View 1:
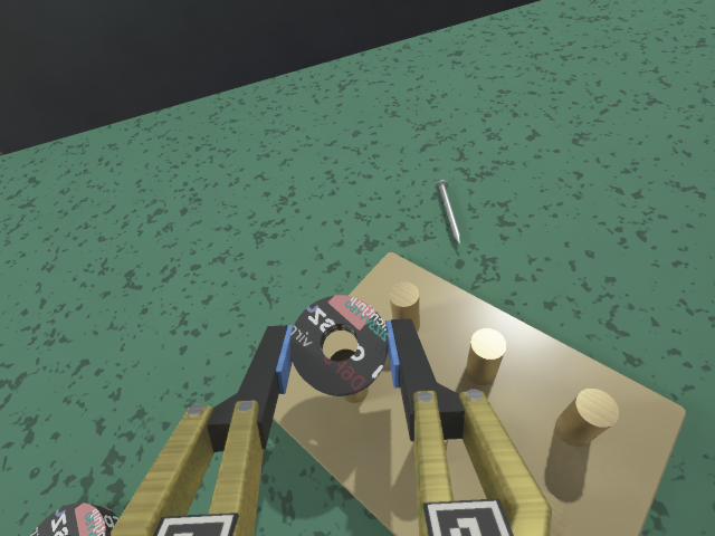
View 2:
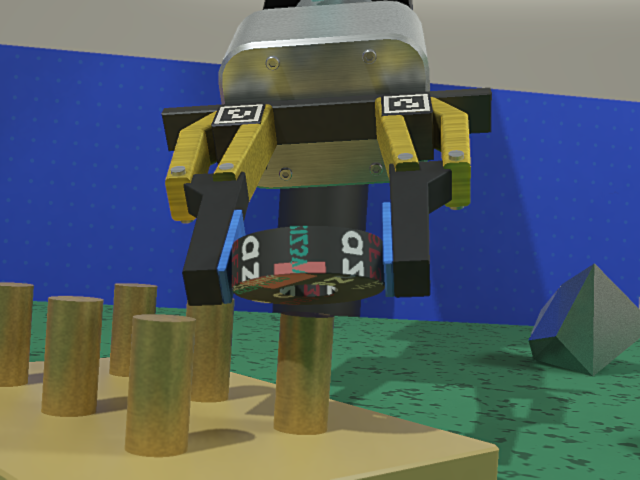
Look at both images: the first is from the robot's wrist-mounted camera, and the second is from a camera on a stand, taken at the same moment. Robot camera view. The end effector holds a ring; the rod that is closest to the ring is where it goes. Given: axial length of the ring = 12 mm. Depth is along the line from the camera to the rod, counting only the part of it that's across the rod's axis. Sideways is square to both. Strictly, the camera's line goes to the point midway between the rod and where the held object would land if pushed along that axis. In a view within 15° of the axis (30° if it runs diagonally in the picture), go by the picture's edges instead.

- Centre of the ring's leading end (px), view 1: [340, 347]
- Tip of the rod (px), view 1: [344, 364]
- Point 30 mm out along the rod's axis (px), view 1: [331, 331]
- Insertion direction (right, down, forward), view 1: [0.14, 0.60, 0.79]
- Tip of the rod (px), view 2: [307, 314]
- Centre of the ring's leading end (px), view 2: [308, 290]
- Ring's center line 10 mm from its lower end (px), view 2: [307, 253]
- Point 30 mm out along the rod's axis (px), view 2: [314, 201]
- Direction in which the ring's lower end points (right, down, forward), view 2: [0.02, 0.96, -0.27]
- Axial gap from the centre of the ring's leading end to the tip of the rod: 7 mm
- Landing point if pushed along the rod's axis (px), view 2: [307, 316]
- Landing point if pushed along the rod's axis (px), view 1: [343, 354]
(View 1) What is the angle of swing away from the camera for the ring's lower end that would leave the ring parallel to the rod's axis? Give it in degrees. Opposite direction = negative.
-16
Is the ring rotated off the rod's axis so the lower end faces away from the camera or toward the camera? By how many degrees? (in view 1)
Away, 16 deg
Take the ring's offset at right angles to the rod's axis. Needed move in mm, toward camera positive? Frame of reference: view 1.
4 mm
